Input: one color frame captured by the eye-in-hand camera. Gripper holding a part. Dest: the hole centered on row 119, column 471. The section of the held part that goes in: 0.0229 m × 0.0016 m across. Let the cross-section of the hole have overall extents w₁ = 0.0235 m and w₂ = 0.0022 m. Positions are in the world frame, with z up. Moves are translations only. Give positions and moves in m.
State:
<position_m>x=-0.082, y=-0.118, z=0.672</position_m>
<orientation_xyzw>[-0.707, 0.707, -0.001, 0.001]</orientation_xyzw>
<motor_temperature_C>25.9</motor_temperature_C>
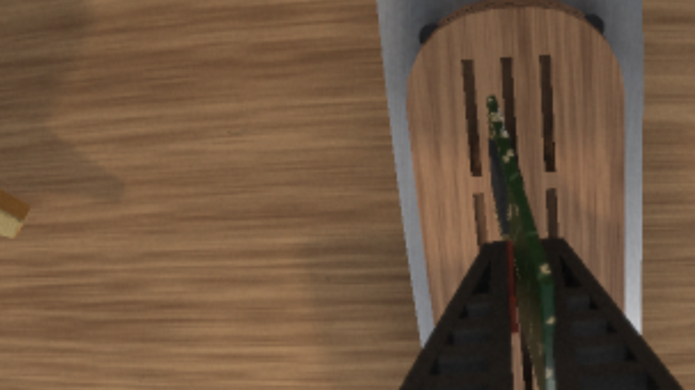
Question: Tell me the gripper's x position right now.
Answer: -0.082 m

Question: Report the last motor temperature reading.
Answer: 25.9 C
